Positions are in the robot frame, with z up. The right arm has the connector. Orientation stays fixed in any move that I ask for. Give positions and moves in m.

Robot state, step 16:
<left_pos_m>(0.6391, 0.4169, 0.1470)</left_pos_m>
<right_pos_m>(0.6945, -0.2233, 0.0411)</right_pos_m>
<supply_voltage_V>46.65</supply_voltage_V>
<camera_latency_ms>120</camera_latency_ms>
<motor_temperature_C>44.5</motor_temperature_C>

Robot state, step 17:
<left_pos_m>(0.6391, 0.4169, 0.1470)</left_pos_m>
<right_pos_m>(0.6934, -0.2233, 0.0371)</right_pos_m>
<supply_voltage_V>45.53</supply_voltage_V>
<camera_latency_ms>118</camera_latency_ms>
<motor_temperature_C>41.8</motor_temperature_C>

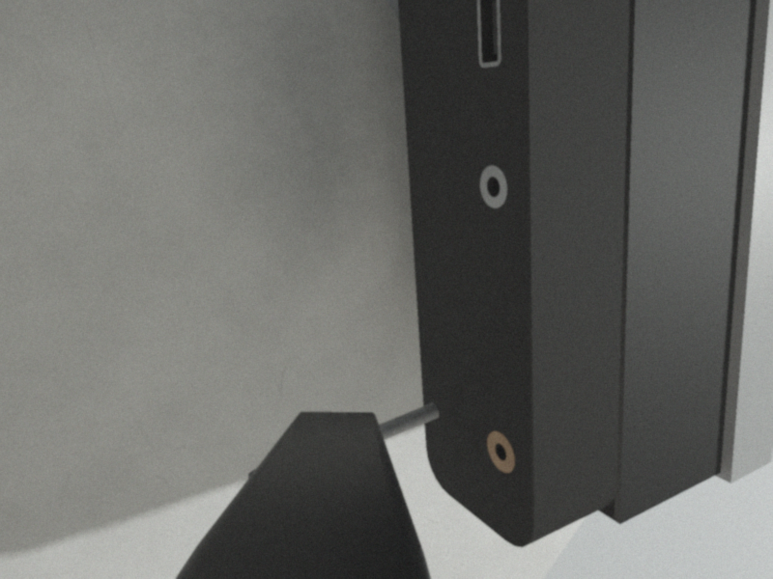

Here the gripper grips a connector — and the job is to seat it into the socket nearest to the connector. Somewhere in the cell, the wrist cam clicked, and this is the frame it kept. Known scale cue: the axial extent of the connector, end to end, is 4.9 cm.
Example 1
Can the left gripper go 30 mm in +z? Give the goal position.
(0.6391, 0.4169, 0.1770)
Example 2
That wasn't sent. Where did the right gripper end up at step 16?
(0.6945, -0.2233, 0.0411)
